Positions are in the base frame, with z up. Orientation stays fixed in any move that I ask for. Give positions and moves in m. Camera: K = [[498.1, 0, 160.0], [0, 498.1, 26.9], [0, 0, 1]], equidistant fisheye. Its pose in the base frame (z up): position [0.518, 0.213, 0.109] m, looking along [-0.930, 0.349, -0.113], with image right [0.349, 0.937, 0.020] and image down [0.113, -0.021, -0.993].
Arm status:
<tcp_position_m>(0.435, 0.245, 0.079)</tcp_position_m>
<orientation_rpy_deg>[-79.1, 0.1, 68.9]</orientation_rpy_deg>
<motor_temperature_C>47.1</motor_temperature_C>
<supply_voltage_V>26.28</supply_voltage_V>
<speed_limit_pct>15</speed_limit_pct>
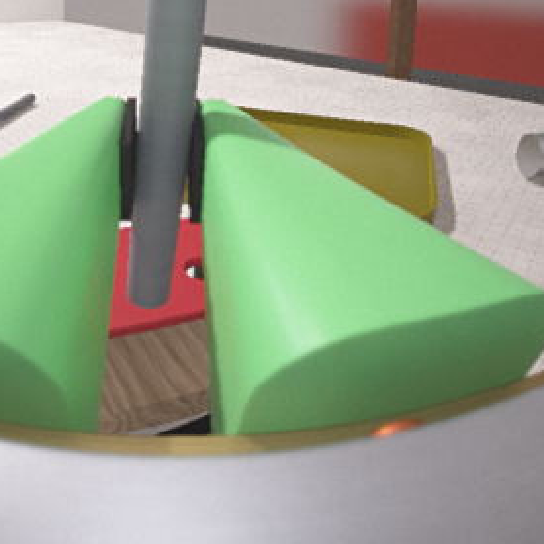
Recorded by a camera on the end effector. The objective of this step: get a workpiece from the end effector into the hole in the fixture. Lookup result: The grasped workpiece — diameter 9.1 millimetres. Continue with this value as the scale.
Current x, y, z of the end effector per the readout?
(0.435, 0.245, 0.079)
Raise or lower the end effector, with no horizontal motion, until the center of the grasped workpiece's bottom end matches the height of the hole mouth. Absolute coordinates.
(0.435, 0.245, 0.071)
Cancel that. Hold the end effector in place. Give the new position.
(0.435, 0.245, 0.079)
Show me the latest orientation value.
[-79.1, 0.1, 68.9]
